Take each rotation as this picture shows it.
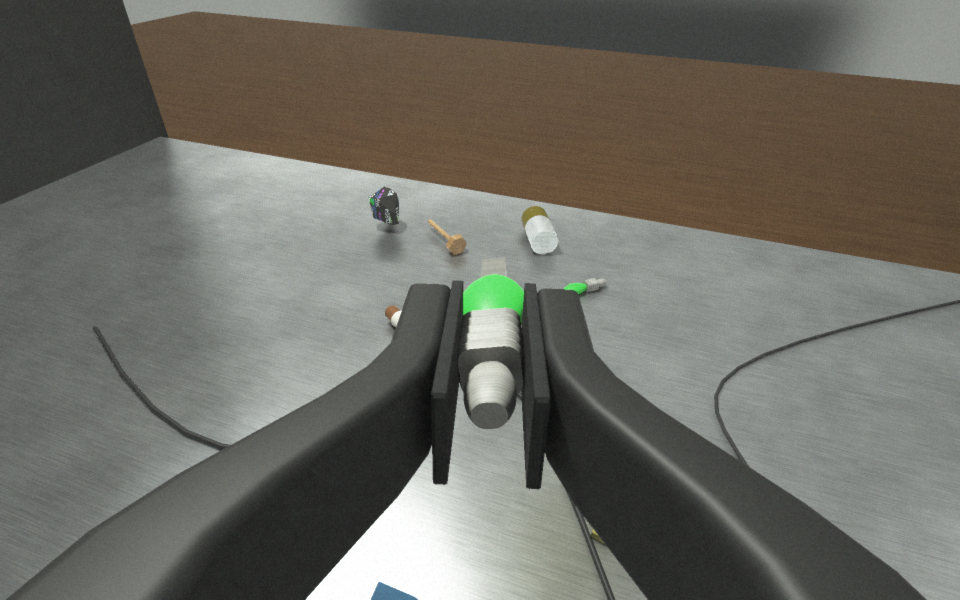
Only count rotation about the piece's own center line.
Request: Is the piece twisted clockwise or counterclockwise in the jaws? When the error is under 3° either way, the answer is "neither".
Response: counterclockwise
